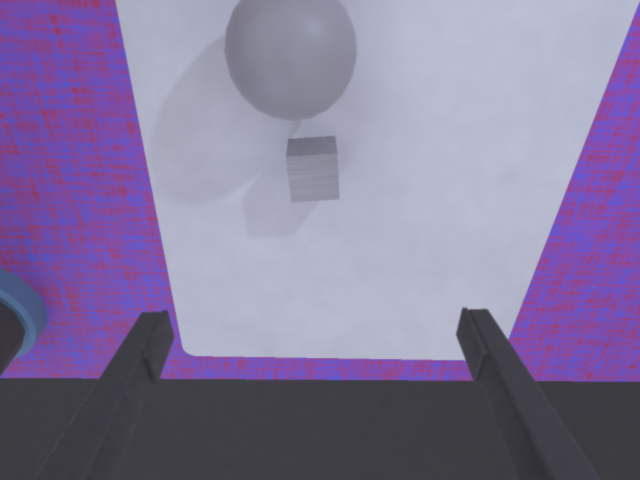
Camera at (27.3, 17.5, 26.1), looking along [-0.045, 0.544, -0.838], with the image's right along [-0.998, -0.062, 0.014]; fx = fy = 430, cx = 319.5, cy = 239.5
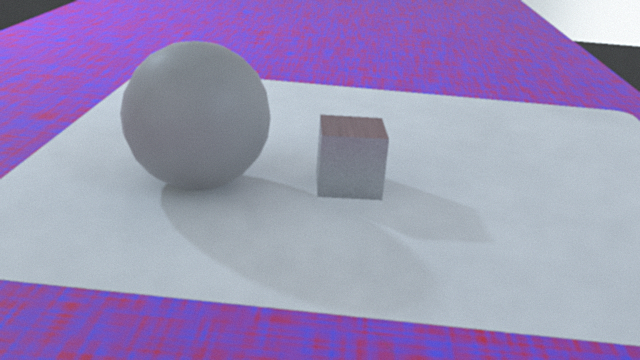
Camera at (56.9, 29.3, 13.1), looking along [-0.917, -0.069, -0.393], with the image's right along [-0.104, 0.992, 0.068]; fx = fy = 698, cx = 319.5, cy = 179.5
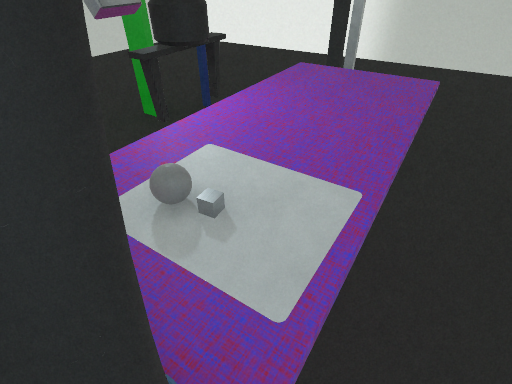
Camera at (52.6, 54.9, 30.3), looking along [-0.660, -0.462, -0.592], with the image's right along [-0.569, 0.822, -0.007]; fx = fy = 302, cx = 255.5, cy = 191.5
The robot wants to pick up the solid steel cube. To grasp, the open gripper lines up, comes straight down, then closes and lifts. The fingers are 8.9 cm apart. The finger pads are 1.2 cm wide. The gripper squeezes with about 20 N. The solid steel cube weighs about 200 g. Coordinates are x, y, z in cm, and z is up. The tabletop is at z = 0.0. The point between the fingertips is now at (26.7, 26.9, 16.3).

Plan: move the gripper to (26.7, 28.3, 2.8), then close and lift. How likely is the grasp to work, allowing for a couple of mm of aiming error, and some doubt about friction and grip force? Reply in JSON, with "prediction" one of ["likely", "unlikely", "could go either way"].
{"prediction": "could go either way"}
